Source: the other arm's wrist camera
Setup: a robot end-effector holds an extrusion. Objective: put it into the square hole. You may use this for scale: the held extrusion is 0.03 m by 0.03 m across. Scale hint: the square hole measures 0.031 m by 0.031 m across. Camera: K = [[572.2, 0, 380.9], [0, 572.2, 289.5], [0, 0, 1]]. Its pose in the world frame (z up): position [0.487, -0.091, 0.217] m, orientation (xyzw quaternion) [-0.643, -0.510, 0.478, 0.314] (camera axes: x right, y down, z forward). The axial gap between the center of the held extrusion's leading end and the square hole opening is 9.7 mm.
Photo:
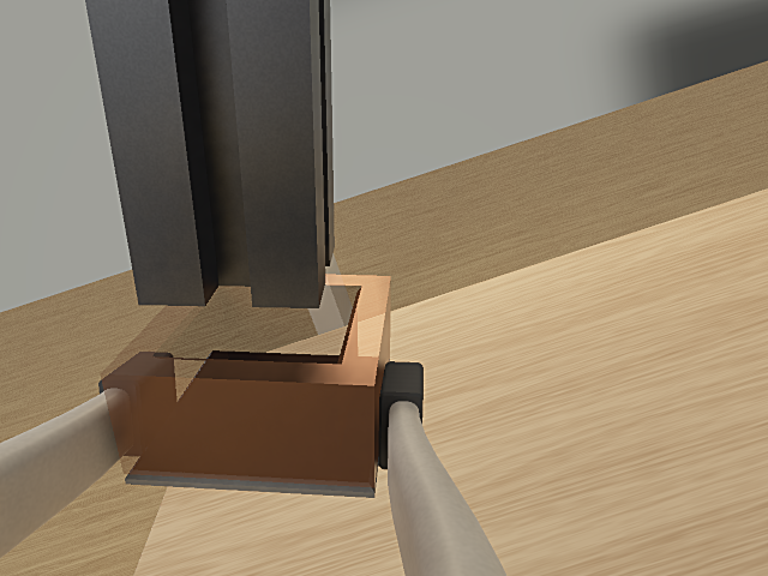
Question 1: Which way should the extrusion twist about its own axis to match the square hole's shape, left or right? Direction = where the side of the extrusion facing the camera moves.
Left
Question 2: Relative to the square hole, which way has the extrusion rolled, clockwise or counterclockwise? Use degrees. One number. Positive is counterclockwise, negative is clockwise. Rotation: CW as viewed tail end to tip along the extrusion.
+4
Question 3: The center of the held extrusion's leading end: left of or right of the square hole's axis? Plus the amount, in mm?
3 mm left
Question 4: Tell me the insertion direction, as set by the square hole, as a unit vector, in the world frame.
[-0.06, -0.29, -0.95]
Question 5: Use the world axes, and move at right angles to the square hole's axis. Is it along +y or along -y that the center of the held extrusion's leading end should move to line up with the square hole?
+y
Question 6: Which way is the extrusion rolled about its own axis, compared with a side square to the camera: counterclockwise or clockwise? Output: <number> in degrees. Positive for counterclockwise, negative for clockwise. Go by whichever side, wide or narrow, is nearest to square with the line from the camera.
-14
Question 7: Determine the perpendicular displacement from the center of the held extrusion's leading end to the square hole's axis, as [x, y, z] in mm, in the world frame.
[-0.4, 3.0, -0.9]
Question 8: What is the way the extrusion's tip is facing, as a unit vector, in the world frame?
[-0.06, -0.31, -0.95]
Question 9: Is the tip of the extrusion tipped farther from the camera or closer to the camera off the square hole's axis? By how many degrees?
0°
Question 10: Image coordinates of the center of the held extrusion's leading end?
[248, 272]
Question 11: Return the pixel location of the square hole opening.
[269, 316]
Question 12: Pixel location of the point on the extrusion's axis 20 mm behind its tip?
[239, 166]
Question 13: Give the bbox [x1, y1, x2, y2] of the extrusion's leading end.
[138, 244, 334, 308]
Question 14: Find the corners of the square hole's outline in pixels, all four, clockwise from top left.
[219, 283], [356, 287], [336, 360], [160, 353]
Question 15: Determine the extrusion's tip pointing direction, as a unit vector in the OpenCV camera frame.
[-0.02, 0.91, 0.41]
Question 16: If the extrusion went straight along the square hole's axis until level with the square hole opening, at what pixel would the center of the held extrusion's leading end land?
[253, 317]
